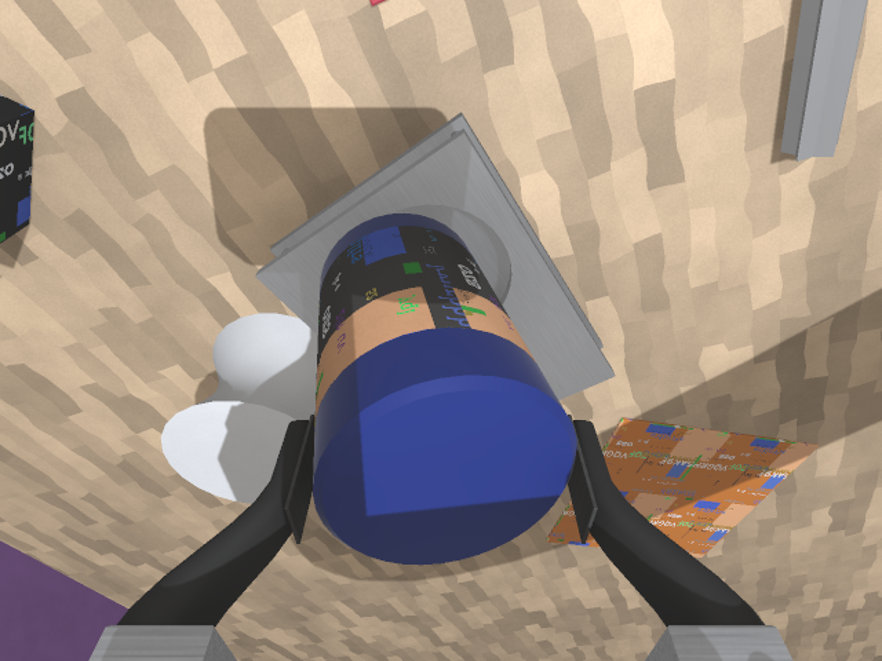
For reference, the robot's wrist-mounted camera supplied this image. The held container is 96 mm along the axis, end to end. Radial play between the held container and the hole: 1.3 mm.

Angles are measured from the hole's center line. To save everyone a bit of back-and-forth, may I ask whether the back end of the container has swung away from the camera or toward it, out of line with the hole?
Toward
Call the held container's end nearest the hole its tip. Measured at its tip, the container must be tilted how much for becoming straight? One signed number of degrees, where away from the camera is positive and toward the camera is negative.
-6.2°
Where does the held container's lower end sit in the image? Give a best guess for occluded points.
(400, 286)
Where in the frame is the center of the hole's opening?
(432, 279)
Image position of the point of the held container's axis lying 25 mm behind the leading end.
(408, 320)
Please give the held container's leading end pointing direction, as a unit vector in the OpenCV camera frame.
[-0.19, -0.53, 0.82]
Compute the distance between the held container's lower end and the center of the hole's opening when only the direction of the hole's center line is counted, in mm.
6.0
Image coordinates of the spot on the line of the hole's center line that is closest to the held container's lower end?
(432, 287)
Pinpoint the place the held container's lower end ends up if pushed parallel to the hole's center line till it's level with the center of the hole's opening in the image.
(401, 278)
